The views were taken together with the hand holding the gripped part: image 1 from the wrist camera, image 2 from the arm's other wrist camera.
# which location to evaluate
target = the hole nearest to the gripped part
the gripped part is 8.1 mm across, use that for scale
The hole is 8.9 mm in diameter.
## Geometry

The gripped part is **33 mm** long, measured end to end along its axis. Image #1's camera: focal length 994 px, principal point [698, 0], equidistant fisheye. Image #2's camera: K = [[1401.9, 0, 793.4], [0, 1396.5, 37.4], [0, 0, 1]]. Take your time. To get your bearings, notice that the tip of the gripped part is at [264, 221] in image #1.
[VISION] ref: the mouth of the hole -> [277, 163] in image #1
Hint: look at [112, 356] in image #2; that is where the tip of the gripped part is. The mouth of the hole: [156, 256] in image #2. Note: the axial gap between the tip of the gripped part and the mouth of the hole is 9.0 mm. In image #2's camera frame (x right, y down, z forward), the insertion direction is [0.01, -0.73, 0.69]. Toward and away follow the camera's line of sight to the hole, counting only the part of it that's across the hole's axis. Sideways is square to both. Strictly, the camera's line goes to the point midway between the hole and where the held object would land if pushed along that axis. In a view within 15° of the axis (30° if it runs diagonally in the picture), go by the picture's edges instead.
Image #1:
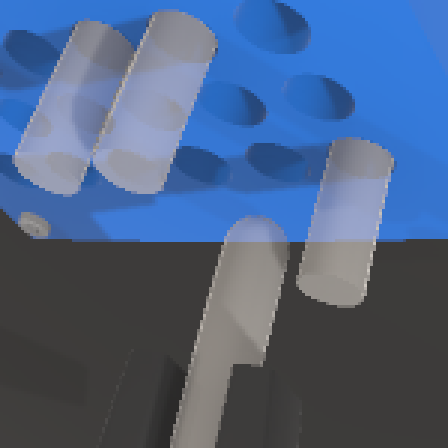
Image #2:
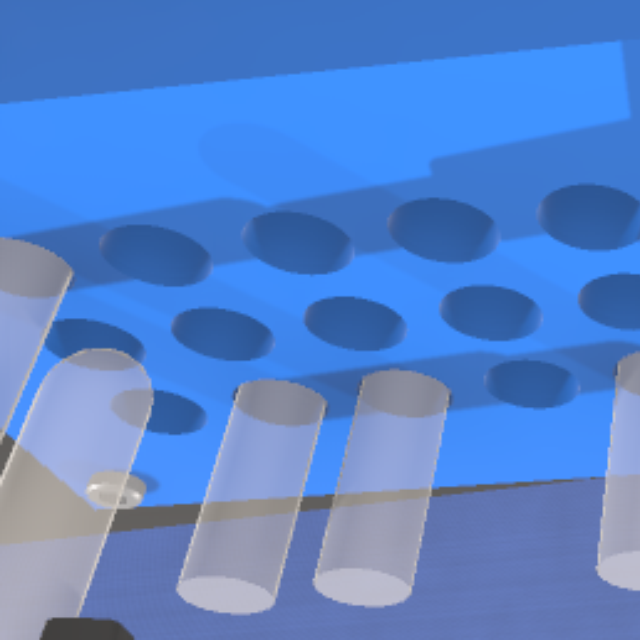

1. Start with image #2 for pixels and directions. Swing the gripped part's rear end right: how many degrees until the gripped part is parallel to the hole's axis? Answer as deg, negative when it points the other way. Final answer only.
0.0
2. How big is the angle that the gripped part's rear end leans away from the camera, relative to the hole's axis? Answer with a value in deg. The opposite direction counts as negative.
0.0
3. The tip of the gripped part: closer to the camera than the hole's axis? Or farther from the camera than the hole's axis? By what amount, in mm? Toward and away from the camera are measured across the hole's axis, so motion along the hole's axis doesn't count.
farther, 0.8 mm
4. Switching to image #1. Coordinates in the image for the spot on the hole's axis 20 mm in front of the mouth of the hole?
[238, 301]
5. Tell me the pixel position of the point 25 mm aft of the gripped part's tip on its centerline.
[215, 410]
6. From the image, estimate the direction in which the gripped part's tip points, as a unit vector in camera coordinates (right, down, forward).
[0.01, -0.73, 0.69]
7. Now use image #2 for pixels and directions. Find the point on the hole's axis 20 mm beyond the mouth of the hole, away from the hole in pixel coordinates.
[68, 486]
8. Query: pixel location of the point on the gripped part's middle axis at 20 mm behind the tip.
[12, 614]
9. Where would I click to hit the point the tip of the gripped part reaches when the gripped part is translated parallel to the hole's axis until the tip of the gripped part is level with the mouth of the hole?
[149, 259]
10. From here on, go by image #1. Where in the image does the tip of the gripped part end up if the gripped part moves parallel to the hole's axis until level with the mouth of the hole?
[281, 161]
